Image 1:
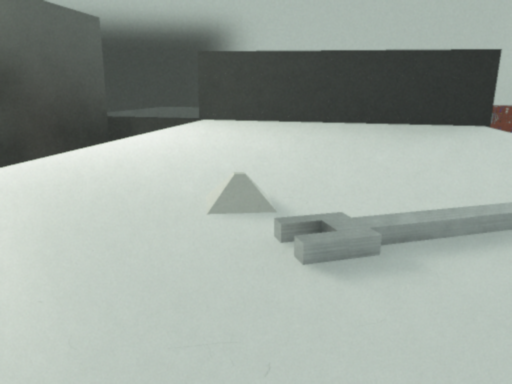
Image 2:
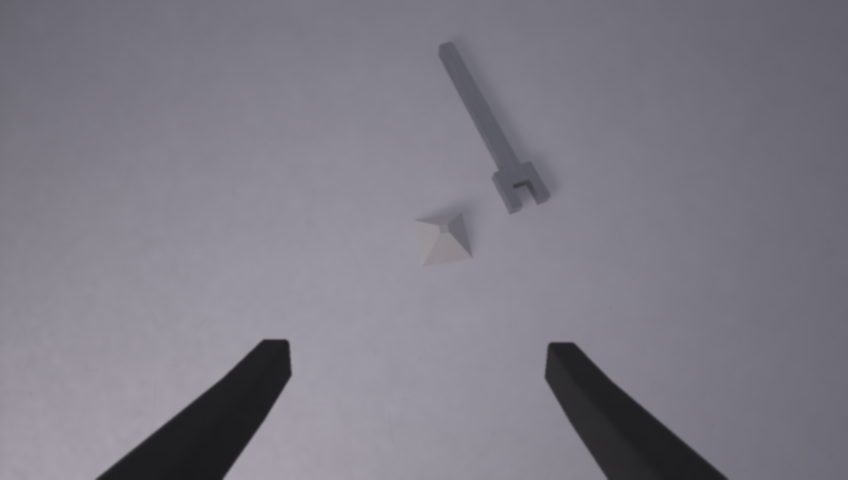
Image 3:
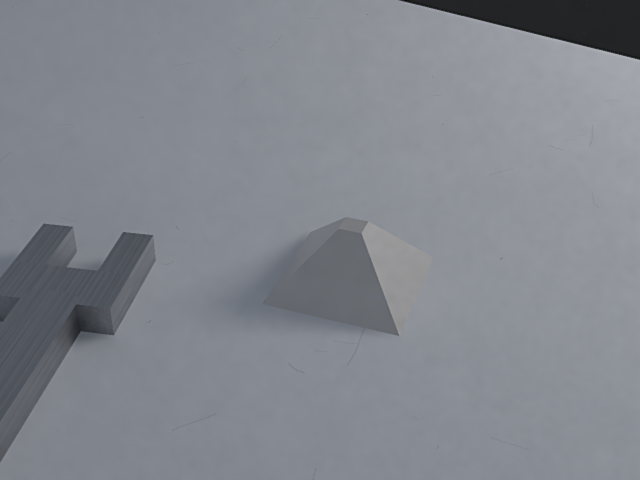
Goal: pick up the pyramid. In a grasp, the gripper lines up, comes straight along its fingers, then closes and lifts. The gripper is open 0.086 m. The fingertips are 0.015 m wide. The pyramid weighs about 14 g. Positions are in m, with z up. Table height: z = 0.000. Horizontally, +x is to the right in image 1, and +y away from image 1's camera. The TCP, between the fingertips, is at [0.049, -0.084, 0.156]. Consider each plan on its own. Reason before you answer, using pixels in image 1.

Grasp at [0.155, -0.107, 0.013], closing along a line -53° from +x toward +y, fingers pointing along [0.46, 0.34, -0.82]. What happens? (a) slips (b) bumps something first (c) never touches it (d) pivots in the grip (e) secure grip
Open fingertips: [205, 173] and [279, 197]
Their height above the table: 0.013 m
Way in: clear.
The fingers overlap it by 0.010 m from their tips.
They meet a corner or a slope.
That's too steep for friction to hold.
Answer: a

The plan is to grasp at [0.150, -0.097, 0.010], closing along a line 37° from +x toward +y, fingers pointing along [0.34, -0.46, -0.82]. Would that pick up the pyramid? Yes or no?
Open fingertips: [173, 193] and [278, 176]
Their height above the table: 0.010 m
Way in: clear.
The fingers overlap it by 0.003 m from their tips.
They meet a corner or a slope.
That's too steep for friction to hold.
Answer: No
